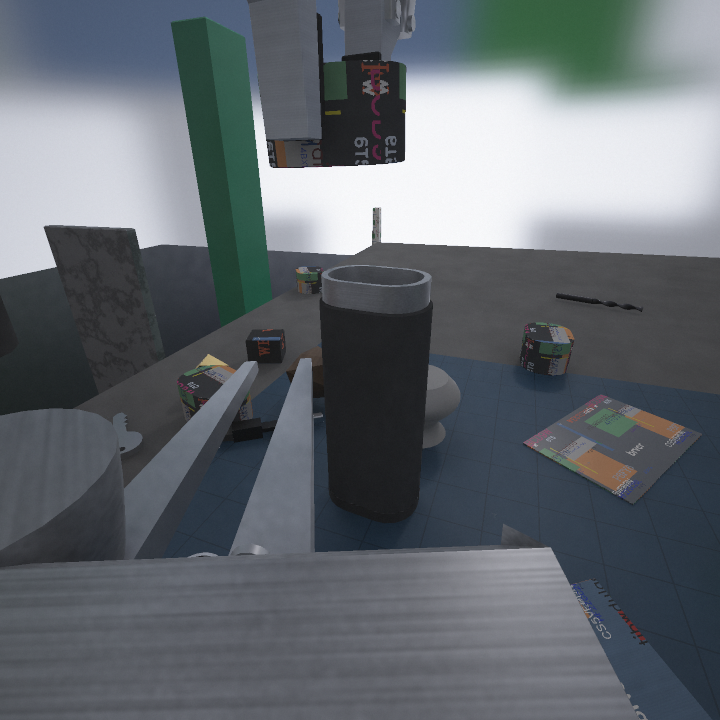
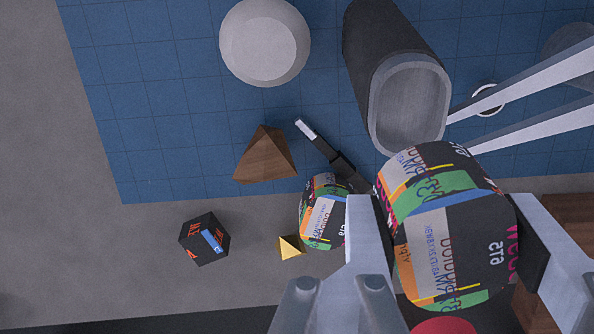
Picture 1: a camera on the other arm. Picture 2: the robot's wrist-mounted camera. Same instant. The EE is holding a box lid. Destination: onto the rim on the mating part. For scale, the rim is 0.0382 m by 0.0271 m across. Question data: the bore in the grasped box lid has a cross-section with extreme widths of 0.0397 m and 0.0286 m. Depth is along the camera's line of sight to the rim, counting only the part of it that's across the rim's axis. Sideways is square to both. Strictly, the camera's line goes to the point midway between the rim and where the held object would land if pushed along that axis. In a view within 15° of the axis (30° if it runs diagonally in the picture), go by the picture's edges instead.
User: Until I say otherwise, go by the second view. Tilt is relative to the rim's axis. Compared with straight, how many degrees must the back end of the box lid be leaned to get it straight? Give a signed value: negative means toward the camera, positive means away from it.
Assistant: -2°
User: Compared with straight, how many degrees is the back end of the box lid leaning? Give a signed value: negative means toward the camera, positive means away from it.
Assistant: +2°
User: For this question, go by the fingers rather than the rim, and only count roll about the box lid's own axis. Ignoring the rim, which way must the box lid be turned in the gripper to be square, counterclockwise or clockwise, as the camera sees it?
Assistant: It must be turned clockwise in the gripper.
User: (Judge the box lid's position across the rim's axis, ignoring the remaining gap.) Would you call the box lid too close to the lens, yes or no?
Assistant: No
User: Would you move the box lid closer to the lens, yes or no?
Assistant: Yes
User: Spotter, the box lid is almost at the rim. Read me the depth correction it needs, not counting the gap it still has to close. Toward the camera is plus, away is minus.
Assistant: +12.1 mm
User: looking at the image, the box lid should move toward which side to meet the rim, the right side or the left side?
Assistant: the right side
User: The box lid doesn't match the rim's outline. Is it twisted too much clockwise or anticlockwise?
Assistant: anticlockwise
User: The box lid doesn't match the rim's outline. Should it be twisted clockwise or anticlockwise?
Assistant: clockwise
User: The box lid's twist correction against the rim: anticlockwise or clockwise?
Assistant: The twist correction is clockwise.
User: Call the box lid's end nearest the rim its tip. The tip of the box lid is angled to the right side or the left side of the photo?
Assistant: It is angled to the left side.
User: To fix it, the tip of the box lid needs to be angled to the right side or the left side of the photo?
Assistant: It needs to be angled to the right side.
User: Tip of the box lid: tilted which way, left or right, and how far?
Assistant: 4° to the left
